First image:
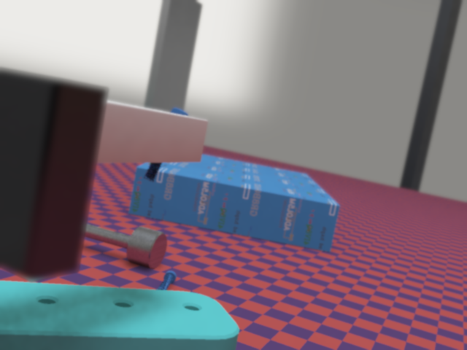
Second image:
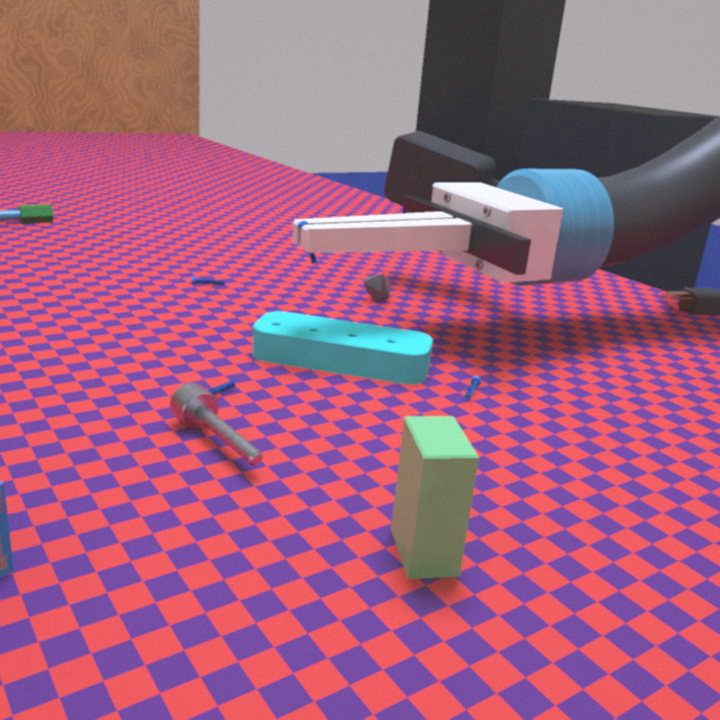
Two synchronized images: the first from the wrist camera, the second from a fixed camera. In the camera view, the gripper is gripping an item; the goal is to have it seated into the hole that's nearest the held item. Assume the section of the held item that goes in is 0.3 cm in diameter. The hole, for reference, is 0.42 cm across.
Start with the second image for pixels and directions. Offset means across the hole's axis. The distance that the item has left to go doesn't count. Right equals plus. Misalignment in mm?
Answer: -1.5 mm
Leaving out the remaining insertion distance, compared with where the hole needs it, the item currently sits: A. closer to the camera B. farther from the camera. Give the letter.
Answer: A
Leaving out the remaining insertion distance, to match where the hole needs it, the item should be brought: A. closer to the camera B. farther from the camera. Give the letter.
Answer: B
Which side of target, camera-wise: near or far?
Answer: Near.
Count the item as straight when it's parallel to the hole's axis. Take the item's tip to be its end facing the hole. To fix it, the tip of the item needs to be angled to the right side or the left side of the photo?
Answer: It needs to be angled to the left side.
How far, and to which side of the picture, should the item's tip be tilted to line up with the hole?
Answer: 19° to the left
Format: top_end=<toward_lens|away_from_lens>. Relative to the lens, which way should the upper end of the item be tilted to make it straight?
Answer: top_end=away_from_lens
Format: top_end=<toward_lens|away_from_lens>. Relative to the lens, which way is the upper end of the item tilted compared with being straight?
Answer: top_end=toward_lens
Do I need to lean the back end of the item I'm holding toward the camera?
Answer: No.
